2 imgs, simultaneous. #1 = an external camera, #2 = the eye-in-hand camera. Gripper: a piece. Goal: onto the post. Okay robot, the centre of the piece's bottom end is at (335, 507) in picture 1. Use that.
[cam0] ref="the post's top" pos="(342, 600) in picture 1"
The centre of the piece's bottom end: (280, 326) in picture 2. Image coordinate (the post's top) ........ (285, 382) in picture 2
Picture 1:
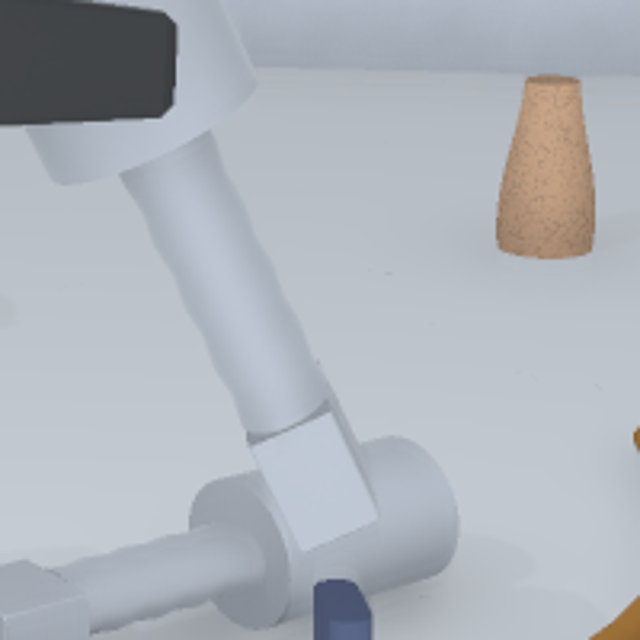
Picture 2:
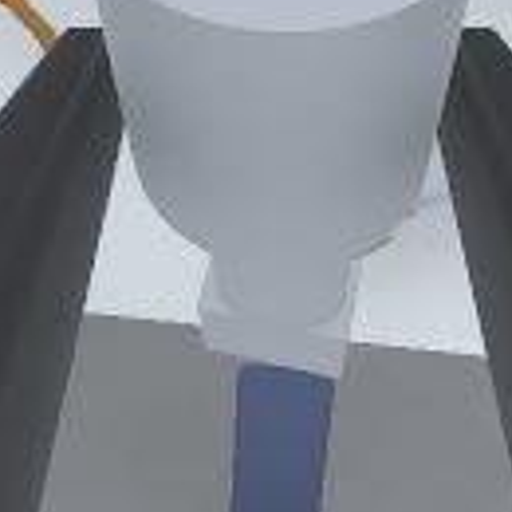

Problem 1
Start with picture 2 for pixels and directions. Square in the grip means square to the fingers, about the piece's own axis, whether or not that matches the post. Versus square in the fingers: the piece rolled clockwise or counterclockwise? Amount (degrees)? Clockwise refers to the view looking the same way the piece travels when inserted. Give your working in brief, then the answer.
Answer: Across its lower end, its midline runs from (213, 311) to (348, 341)
Square in the fingers, that would run from (210, 326) to (349, 326)
So it's rolled about 13° clockwise
Answer: clockwise, 13 degrees
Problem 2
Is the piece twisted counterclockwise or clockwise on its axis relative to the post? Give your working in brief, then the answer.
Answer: Across its lower end, its midline runs from (213, 311) to (348, 341)
Matched to the post, that would run from (211, 319) to (349, 333)
So it's rolled about 7° clockwise
Answer: clockwise
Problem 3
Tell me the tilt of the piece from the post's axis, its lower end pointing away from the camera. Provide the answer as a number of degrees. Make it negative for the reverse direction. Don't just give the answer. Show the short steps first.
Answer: If it were straight, the piece would be seen about 44° from end-on
It's seen about 19° from end-on
Its top leans 44 - 19 = 25° closer to the camera, so its lower end points farther from the camera
Answer: 25
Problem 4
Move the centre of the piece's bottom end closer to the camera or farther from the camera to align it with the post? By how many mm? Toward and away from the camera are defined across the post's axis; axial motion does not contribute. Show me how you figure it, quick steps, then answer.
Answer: Picture 2: lower end at (280, 326), post at (285, 382)
Picture 1: lower end at (335, 507), post at (342, 600)
Let g be the gap along the axis, d the offset away from picture 2's camera, and s the offset to the right in picture 2
s ≈ -1.4 mm
In picture 2 it looks 7.0 mm out along the axis: 0.66 g + 0.75 d + 0.01 s = 7.0
In picture 1 it looks -1.1 mm across the axis (right is positive): 0.97 d + 0.23 s = -1.1
Solving: g = 11.5 mm, d = -0.8 mm
Answer: farther, 0.8 mm
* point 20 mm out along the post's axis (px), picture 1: (345, 443)
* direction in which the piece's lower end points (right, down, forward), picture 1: [0.40, 0.82, 0.41]
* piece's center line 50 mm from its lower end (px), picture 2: (280, 144)
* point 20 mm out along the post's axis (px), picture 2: (294, 275)
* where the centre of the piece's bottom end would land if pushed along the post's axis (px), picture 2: (275, 385)
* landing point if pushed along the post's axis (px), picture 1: (333, 596)
